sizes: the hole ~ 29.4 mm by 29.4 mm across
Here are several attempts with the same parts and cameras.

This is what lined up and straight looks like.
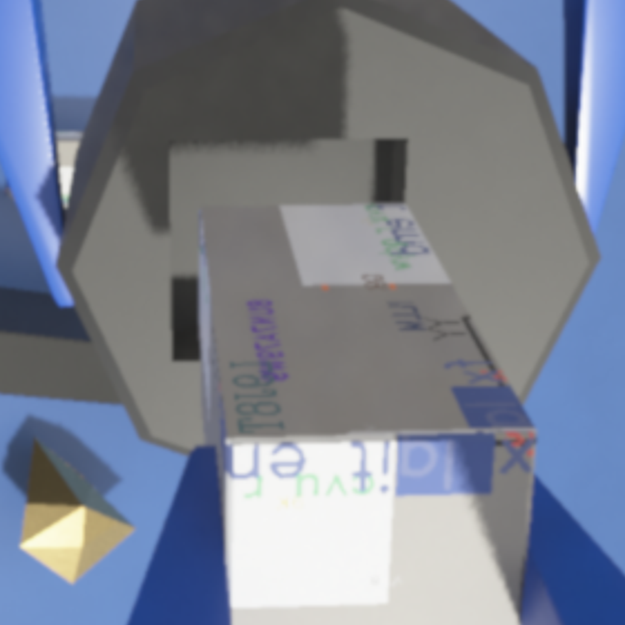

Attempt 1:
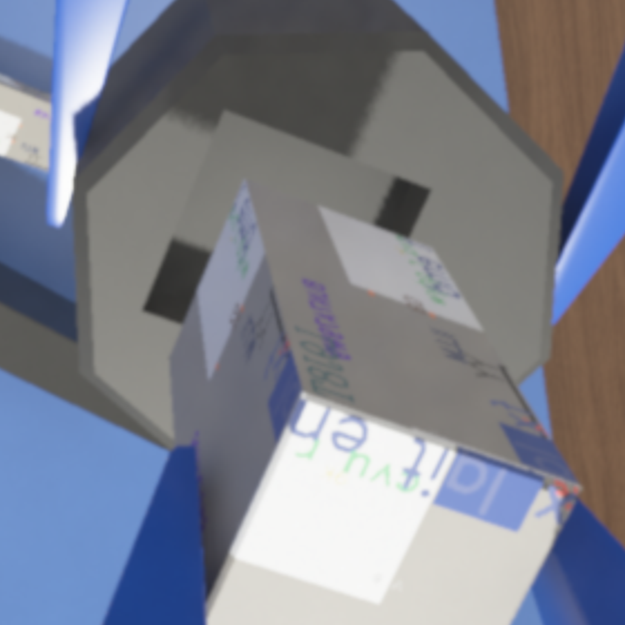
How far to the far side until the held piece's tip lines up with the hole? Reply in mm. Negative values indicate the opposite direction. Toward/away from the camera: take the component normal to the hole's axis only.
+2
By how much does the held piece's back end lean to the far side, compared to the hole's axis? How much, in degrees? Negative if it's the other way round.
0
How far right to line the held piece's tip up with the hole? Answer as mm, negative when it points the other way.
0
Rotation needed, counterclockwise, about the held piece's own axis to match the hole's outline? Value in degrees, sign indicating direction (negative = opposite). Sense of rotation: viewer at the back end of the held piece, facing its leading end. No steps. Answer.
0
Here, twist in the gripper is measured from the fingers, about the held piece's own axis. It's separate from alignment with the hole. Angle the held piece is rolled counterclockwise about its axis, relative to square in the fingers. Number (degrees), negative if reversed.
-22
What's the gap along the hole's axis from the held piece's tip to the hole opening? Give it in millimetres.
24 mm

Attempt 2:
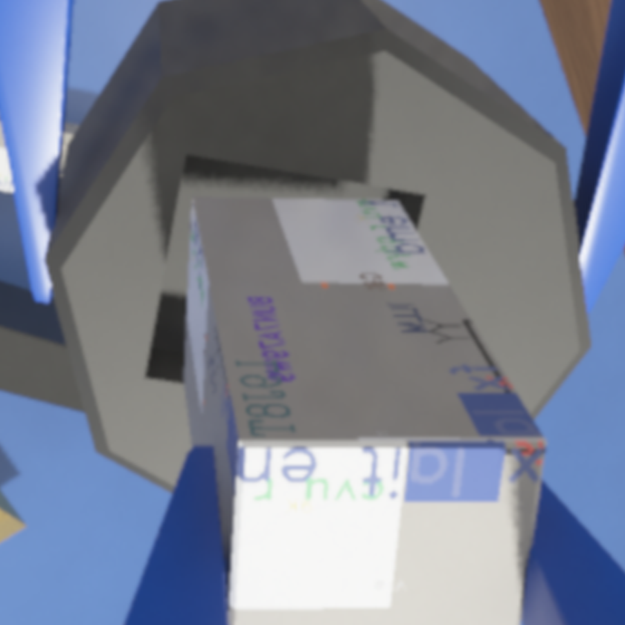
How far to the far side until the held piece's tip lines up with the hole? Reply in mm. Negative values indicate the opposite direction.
+3
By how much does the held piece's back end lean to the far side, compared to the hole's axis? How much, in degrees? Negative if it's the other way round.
+2
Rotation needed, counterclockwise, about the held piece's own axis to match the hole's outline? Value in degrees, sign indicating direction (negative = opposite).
-8
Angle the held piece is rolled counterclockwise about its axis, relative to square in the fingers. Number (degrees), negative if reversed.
-3
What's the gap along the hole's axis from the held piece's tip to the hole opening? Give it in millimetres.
11 mm

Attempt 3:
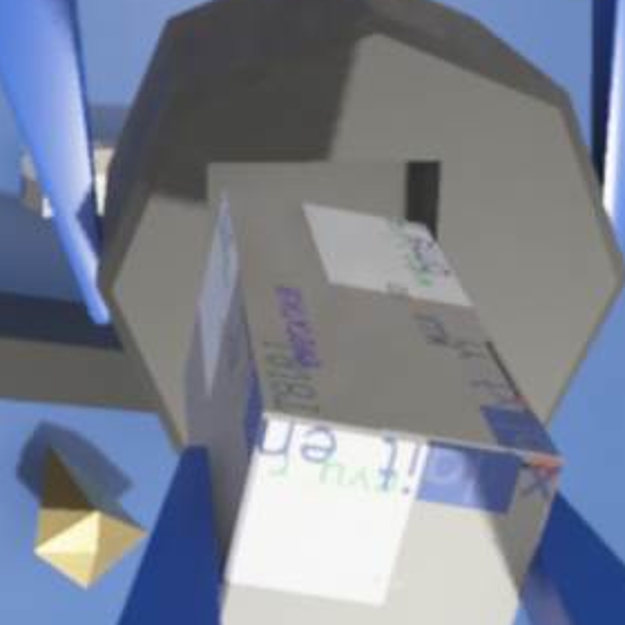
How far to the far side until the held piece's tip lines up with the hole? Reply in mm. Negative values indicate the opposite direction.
+5
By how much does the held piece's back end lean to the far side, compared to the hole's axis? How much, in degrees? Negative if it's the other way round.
0
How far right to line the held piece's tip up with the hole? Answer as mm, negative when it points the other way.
+3
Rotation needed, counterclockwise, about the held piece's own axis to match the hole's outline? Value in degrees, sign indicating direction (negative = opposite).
+12
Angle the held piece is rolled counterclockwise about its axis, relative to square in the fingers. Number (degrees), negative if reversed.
-12
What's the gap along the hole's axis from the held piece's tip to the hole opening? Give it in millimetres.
19 mm

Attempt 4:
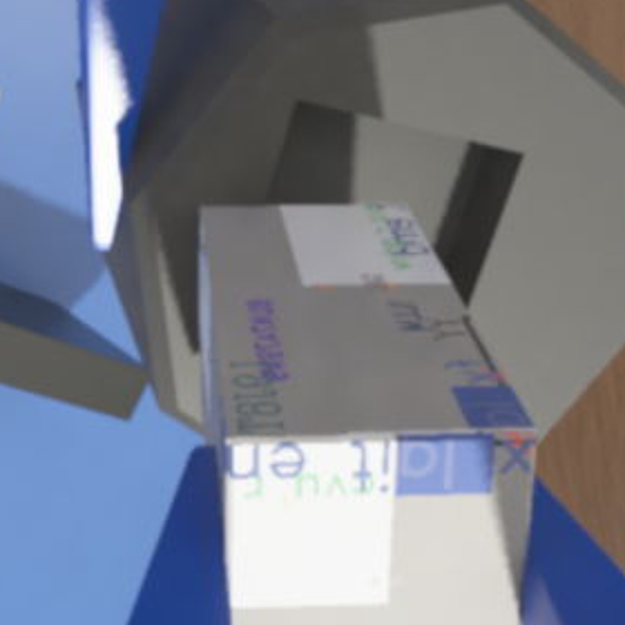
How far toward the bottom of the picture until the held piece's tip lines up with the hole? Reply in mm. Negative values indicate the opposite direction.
-4
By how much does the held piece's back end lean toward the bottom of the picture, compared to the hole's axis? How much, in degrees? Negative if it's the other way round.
-3
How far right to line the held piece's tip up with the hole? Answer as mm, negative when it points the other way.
+10
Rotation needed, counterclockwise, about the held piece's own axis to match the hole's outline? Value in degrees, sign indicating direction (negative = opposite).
-16
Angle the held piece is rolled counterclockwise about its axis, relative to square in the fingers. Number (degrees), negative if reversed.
0
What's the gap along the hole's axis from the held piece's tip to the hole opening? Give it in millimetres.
5 mm

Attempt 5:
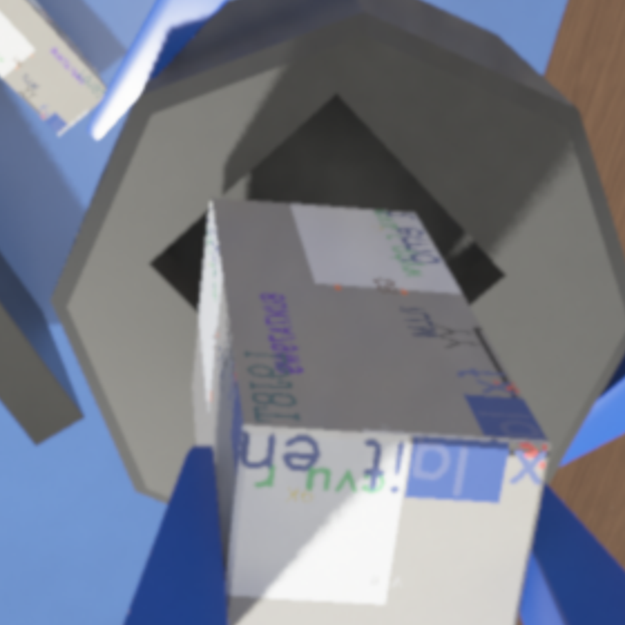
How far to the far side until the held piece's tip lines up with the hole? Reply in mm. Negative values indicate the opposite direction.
-2
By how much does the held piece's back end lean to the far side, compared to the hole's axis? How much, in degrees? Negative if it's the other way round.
+2
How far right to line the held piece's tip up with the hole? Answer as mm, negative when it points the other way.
+3
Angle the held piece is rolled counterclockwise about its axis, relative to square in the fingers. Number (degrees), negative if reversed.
-5
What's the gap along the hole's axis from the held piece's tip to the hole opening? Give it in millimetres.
2 mm

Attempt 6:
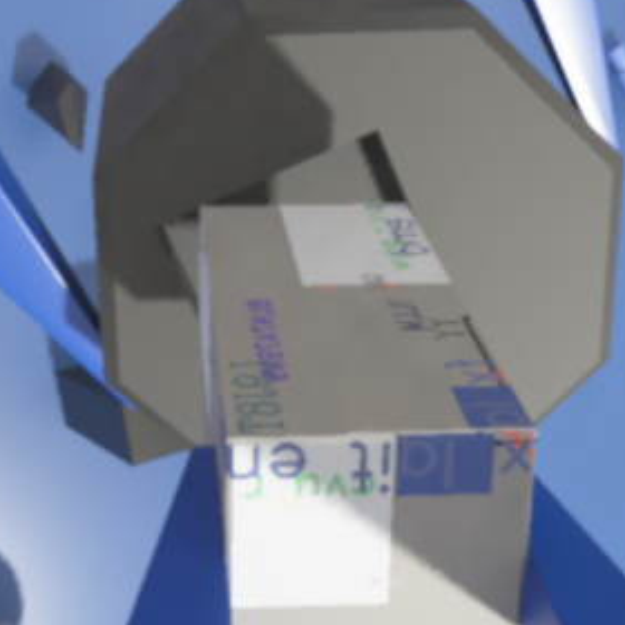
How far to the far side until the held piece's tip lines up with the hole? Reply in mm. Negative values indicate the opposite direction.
+3
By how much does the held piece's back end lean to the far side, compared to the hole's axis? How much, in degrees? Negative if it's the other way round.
0
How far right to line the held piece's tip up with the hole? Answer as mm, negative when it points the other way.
+2
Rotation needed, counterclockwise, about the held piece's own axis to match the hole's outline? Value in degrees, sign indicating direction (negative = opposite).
+24
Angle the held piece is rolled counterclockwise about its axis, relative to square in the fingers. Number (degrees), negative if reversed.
0
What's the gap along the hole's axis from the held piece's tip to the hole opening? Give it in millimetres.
11 mm

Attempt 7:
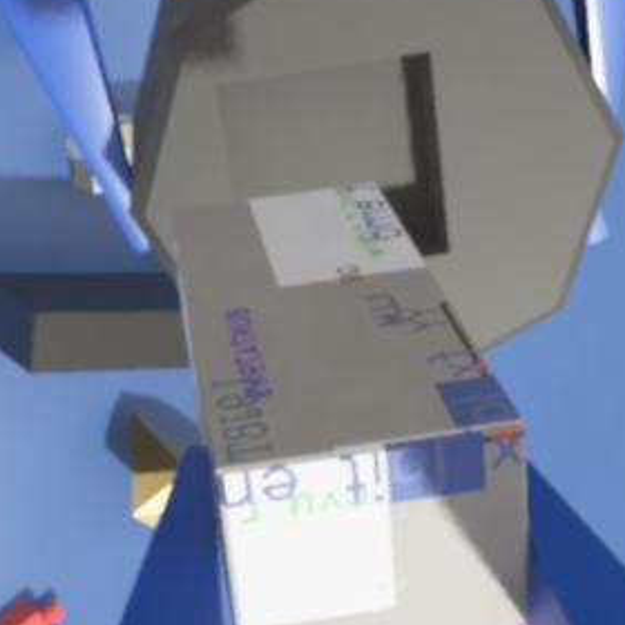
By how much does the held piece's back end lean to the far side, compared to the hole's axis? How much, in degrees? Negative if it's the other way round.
+2
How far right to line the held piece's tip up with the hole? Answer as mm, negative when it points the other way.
+11
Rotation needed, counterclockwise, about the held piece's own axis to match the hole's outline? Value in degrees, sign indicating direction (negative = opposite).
+2
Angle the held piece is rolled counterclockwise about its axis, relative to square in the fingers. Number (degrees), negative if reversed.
+7
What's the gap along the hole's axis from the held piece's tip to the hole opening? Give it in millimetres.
36 mm
